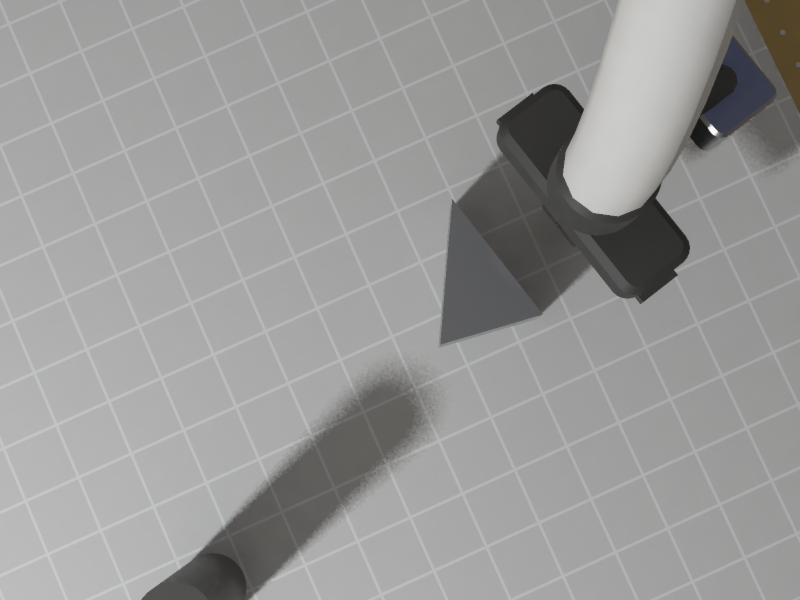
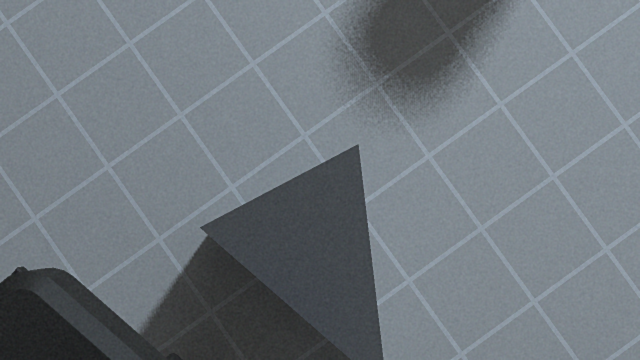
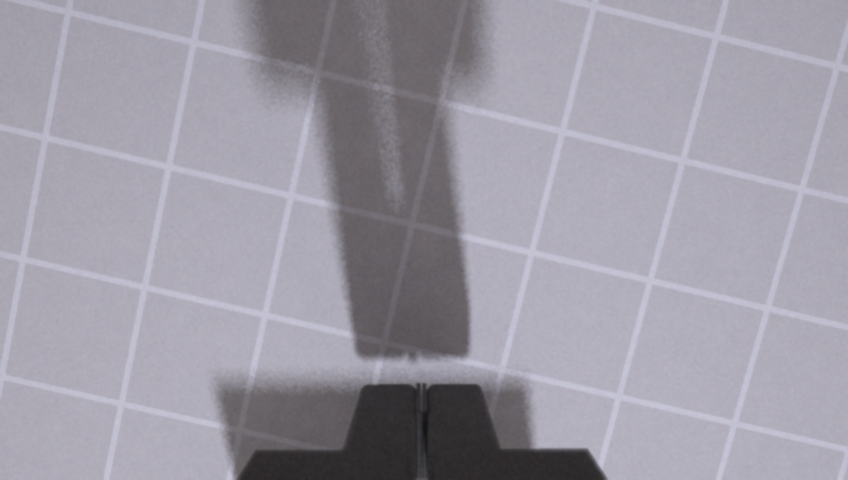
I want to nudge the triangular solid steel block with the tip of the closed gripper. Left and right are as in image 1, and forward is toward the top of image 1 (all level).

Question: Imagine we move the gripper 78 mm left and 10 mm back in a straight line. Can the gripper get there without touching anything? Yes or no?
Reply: No
